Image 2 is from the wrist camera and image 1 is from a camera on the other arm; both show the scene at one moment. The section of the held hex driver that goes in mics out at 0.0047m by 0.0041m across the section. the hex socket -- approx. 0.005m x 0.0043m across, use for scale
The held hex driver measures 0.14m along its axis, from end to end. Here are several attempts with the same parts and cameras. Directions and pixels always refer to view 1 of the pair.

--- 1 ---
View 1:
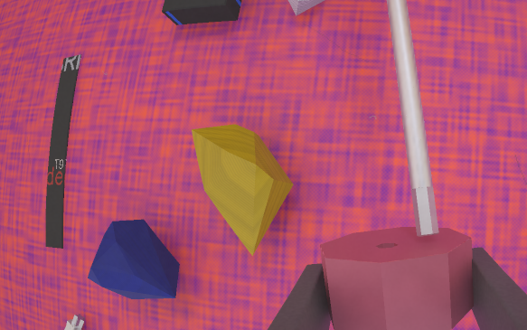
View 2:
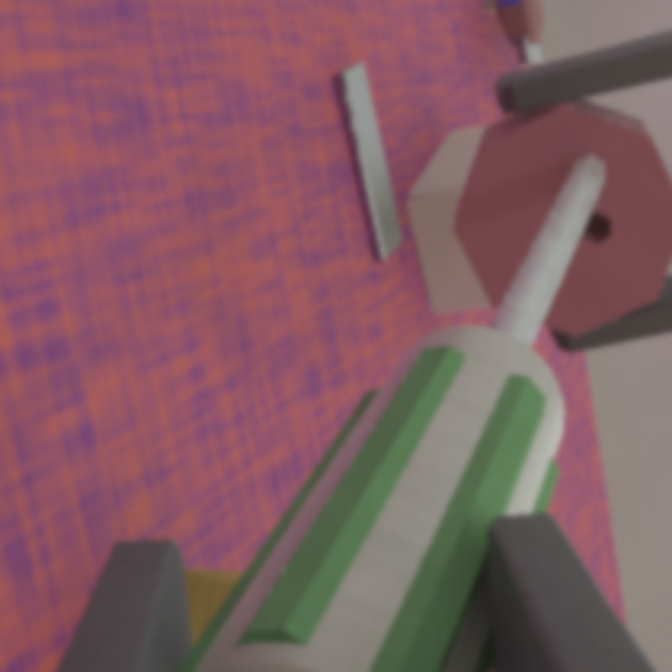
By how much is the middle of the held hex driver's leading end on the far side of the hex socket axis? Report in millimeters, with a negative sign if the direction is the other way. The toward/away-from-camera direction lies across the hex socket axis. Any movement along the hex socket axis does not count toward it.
-0.6
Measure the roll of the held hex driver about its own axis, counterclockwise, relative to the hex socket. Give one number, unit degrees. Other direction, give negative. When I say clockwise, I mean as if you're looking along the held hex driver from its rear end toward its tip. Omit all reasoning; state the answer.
0
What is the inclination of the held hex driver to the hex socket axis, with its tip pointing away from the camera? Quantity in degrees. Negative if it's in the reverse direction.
-11
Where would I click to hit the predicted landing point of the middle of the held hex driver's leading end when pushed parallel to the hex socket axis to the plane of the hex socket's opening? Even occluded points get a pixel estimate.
(428, 242)

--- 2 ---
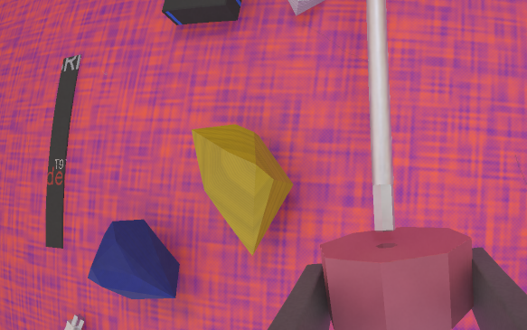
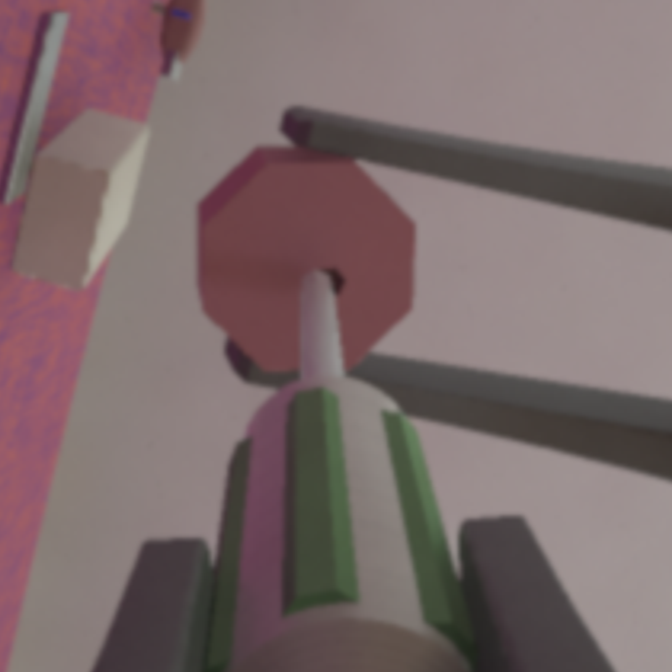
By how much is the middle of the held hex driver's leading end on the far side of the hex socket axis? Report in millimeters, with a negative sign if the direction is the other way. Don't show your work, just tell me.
+2.4
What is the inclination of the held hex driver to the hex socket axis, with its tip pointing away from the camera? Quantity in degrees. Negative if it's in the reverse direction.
-8
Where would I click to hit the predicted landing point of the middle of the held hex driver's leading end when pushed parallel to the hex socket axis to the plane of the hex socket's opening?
(386, 243)

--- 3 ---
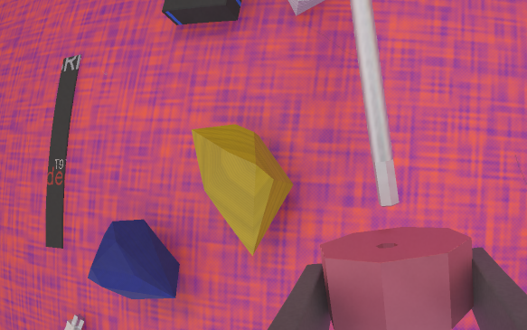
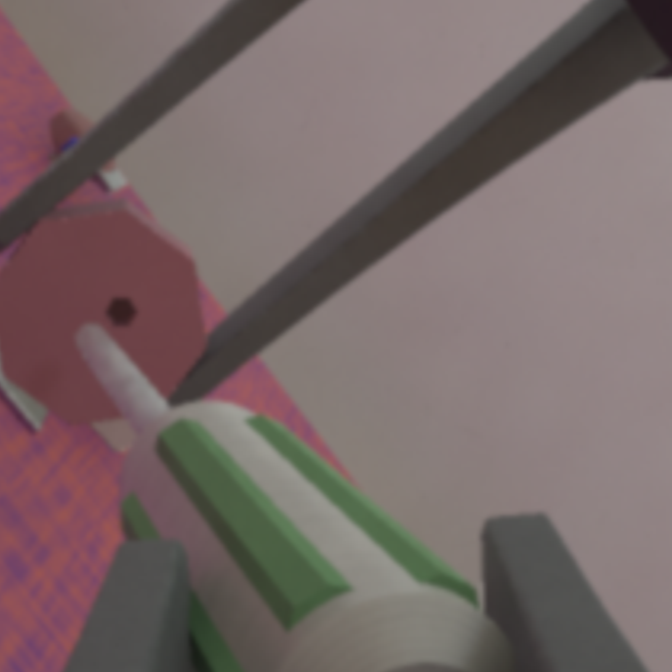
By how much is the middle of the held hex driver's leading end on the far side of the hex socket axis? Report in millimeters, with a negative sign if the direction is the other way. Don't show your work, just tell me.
+5.1
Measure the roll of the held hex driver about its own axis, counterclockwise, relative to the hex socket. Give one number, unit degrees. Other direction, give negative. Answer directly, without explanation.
-8
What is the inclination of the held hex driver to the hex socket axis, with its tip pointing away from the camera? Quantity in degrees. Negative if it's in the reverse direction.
+7
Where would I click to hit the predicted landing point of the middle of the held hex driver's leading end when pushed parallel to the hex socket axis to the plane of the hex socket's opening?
(392, 240)

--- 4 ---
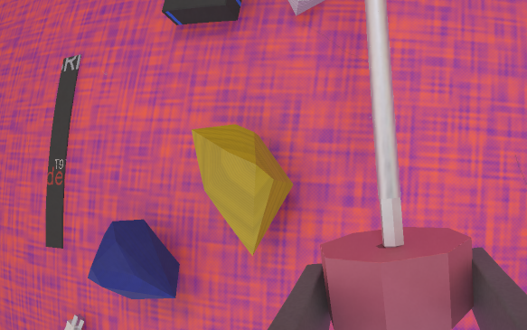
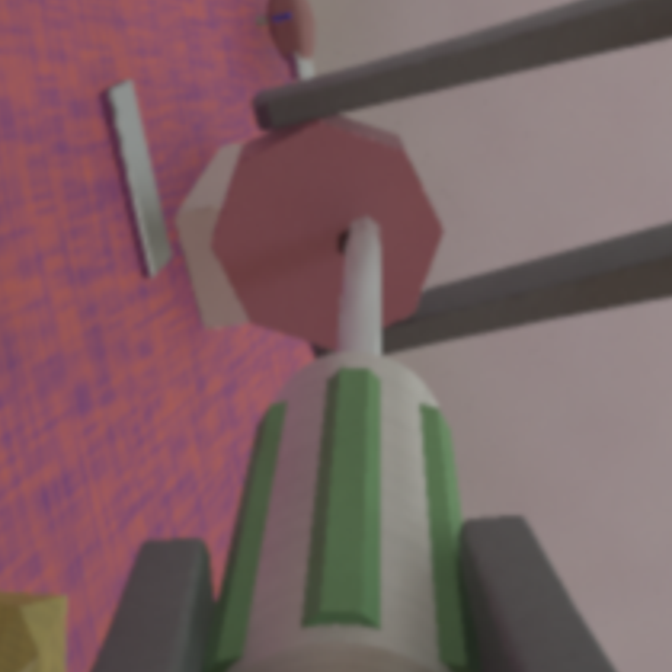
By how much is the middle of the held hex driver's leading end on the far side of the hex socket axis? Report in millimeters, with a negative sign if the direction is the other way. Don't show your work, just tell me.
-2.0
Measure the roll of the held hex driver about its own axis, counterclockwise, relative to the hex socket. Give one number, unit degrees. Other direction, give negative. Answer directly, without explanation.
-12
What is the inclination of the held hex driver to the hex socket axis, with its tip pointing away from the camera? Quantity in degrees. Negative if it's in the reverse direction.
-3
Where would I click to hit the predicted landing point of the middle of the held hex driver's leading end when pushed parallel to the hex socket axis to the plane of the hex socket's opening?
(393, 247)

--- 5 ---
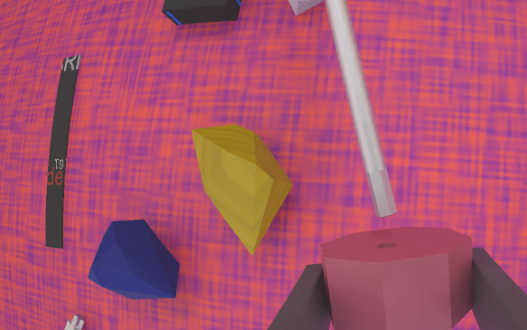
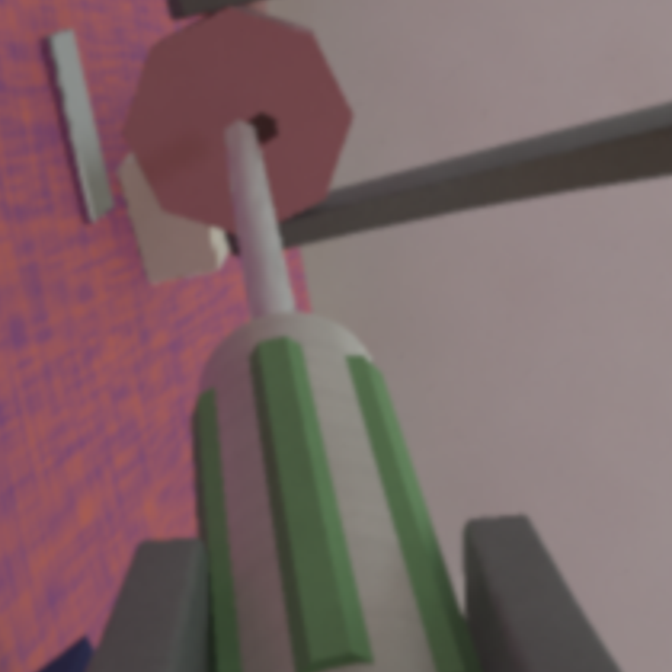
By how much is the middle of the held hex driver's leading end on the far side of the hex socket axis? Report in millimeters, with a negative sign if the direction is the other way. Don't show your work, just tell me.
+3.2
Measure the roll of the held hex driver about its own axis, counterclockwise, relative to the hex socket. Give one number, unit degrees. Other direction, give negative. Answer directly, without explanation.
+1
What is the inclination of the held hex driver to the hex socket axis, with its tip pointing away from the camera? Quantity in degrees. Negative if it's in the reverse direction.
+2
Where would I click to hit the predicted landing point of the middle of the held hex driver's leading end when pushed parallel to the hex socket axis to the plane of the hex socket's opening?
(389, 242)
